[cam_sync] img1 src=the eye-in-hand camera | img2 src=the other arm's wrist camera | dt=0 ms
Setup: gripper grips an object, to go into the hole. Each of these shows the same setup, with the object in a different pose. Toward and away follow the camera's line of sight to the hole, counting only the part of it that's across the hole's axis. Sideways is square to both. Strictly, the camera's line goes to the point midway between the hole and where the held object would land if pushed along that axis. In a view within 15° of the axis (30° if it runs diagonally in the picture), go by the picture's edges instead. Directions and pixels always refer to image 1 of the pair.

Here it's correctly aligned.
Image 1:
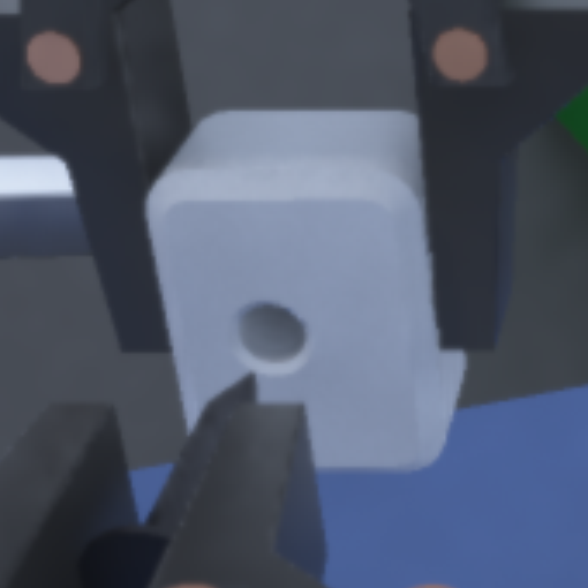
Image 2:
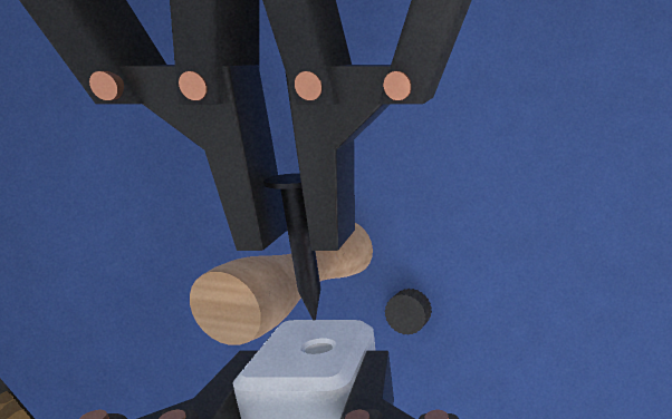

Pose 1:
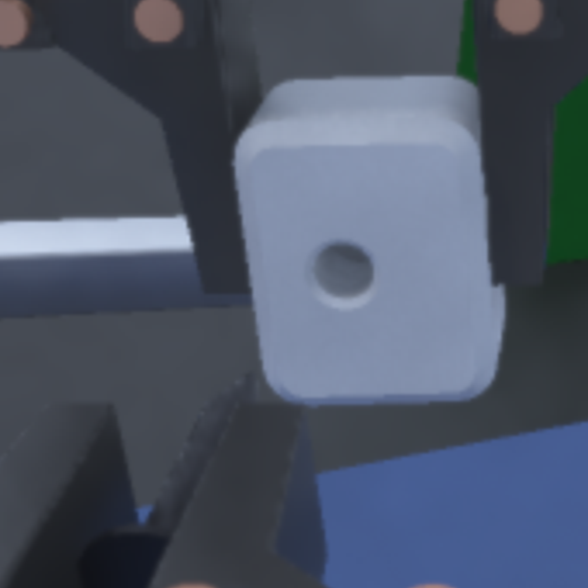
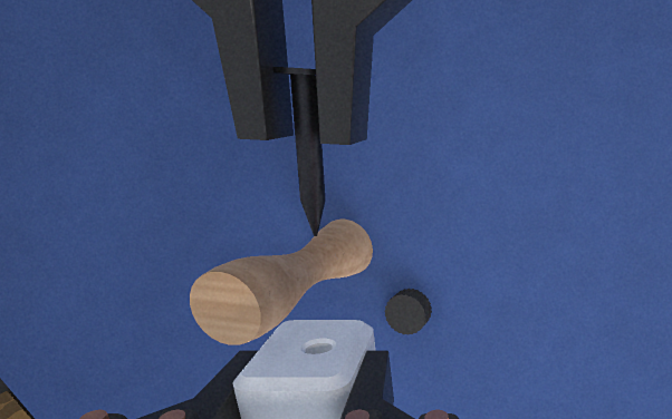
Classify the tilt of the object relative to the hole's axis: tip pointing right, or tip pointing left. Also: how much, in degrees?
Right, 1.2 degrees
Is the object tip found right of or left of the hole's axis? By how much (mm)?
Left, 4.2 mm
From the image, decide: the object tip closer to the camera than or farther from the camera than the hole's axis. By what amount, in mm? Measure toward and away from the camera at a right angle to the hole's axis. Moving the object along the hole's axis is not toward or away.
Closer, 0.1 mm
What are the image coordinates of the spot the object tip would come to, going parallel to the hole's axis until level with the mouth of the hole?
(304, 258)

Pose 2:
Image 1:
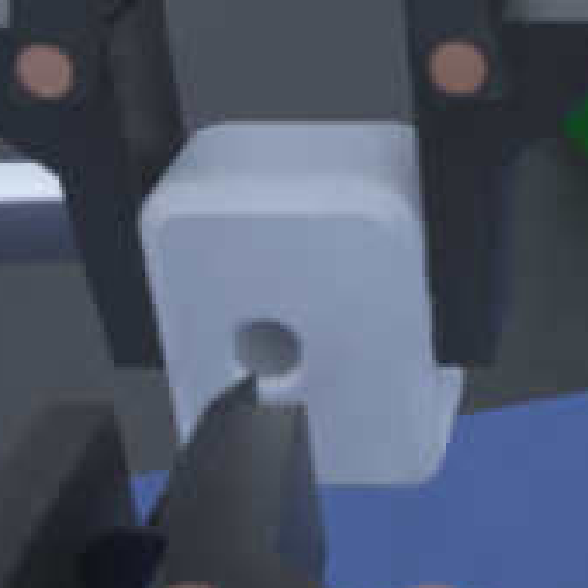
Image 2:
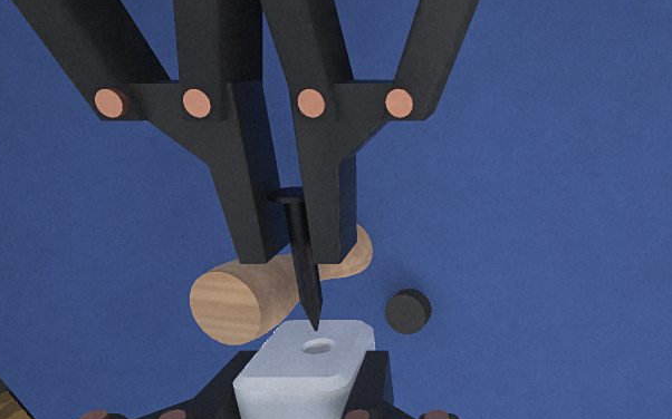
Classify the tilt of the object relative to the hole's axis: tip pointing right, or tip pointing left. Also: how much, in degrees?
Right, 0.2 degrees
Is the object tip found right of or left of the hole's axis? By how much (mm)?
Left, 0.2 mm
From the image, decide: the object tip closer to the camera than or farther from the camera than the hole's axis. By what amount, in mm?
Closer, 0.1 mm
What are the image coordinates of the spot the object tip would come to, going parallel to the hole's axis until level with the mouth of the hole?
(263, 353)

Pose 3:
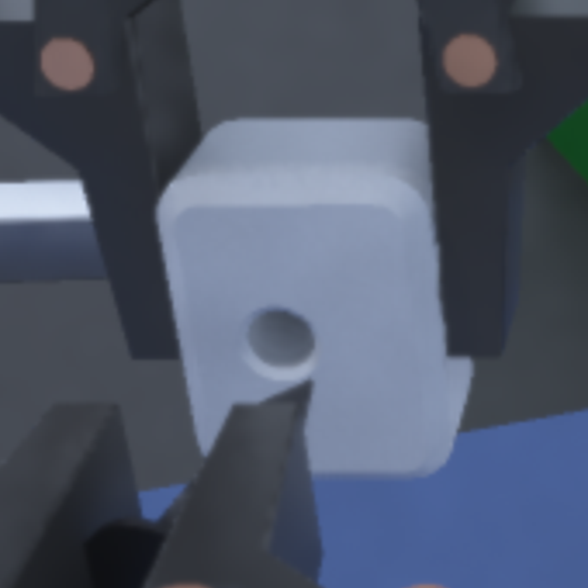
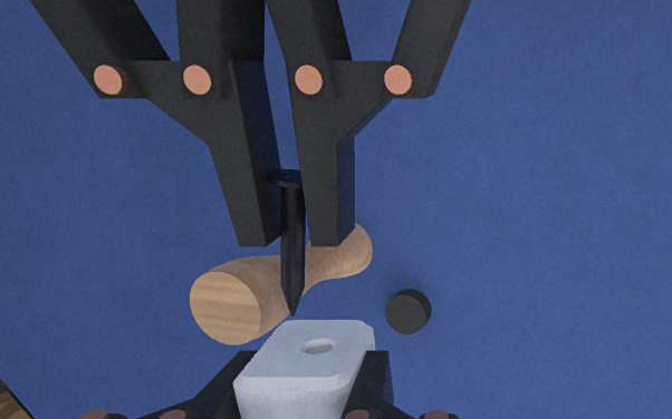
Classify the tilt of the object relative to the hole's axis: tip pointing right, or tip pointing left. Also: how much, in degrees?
Right, 8.9 degrees
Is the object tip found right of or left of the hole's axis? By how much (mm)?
Right, 4.0 mm
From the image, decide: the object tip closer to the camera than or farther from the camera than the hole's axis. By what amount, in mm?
Closer, 2.4 mm
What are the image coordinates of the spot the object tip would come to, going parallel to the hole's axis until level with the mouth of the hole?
(328, 341)

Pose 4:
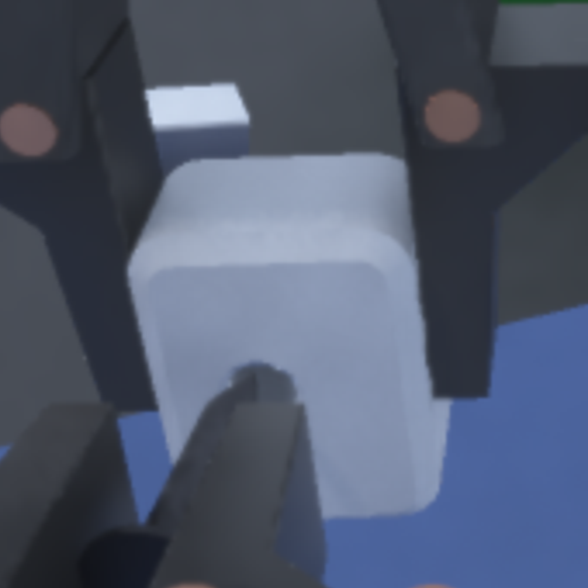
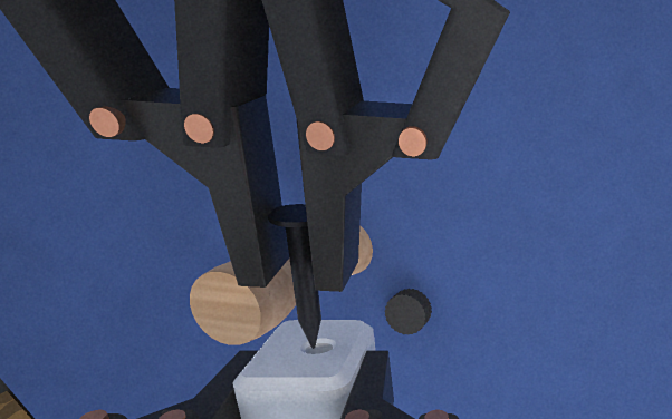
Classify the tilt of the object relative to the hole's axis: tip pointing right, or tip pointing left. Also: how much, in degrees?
Right, 5.0 degrees
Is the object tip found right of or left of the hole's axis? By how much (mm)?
Left, 1.3 mm
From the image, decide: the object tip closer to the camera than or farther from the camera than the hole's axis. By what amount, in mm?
Closer, 3.1 mm
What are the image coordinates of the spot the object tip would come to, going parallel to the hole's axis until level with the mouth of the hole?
(254, 367)

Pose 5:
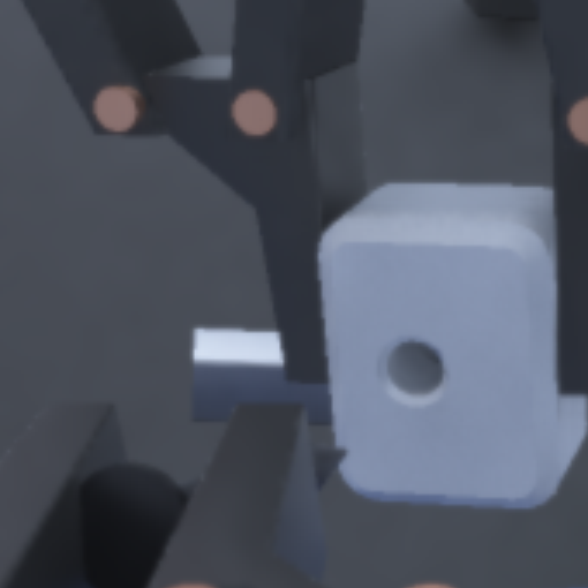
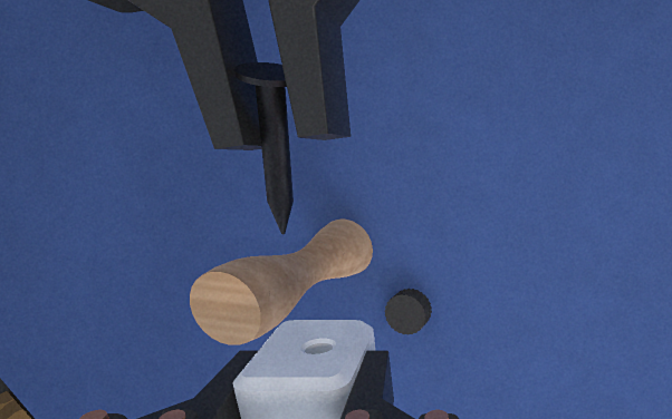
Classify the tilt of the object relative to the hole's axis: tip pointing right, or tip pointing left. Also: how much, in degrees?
Right, 9.0 degrees
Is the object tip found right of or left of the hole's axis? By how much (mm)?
Right, 2.5 mm
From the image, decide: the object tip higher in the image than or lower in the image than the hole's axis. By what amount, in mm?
Higher, 2.9 mm
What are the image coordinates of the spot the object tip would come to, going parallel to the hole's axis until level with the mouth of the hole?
(433, 347)
